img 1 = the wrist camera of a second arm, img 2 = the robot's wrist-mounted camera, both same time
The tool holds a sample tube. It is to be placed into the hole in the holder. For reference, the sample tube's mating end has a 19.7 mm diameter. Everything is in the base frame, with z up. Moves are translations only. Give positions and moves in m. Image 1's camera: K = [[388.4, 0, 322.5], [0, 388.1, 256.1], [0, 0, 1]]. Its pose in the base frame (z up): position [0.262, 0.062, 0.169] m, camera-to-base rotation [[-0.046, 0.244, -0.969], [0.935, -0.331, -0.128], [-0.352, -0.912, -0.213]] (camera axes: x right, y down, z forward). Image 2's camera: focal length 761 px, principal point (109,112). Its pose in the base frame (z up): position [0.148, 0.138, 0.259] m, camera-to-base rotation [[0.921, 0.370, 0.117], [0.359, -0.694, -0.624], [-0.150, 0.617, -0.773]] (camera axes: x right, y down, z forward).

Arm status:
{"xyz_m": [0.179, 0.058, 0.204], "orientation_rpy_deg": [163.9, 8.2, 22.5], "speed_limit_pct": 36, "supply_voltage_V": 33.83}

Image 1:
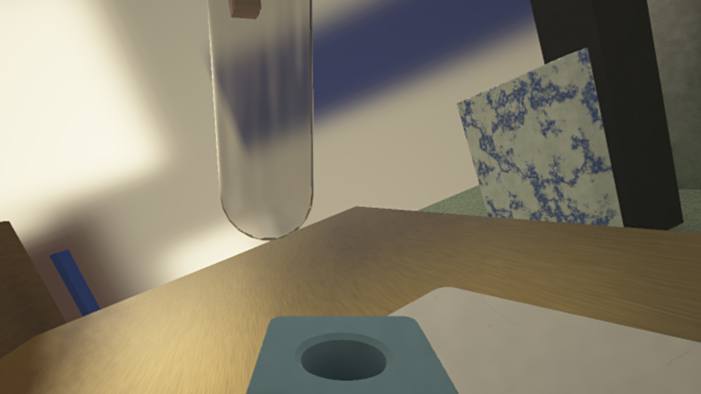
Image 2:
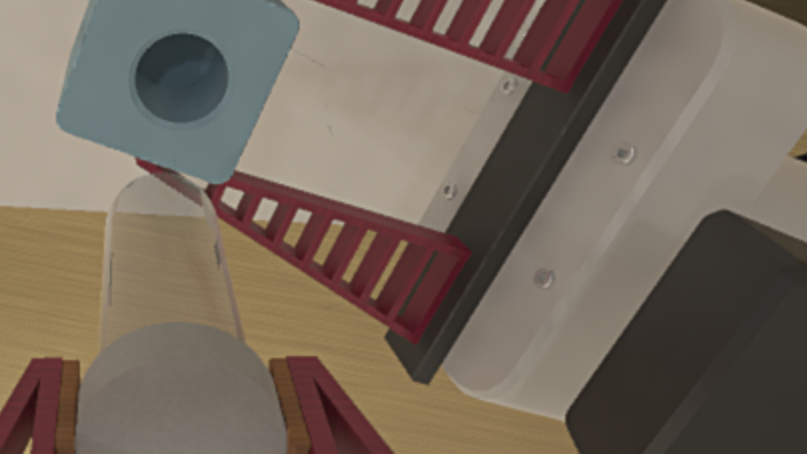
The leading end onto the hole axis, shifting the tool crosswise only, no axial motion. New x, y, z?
[0.178, 0.074, 0.198]
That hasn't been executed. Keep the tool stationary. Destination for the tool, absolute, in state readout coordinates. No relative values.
[0.179, 0.058, 0.204]
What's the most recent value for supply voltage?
33.83 V
